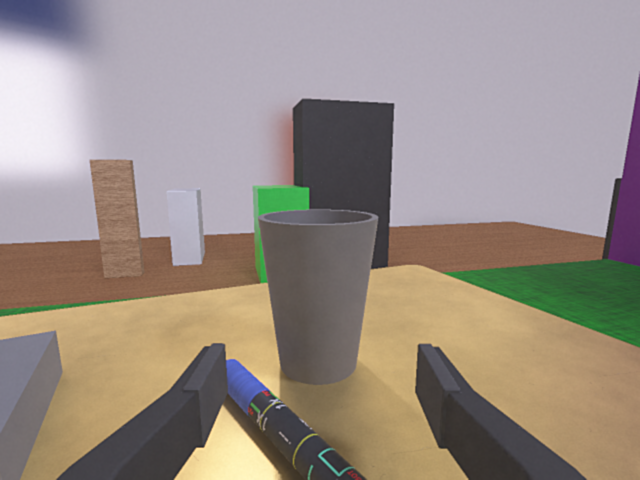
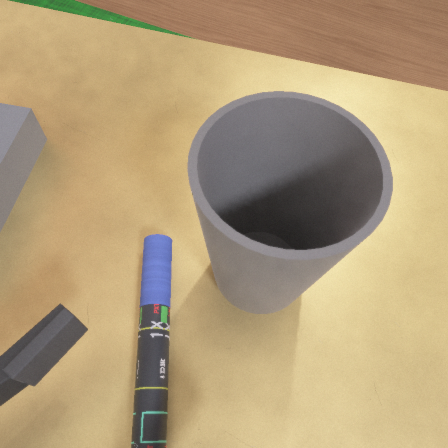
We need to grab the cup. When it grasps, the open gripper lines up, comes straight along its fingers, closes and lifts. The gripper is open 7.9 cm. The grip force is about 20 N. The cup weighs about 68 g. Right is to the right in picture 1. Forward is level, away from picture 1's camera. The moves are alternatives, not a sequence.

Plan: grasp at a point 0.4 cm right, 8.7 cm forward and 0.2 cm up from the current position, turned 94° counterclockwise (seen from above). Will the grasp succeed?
Yes.

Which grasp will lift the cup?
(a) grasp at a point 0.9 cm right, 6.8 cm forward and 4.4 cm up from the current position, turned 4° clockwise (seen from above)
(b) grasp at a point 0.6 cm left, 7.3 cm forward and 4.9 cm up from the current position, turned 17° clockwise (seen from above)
(b)

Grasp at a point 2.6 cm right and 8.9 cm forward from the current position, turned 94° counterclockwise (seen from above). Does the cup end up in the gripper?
No.
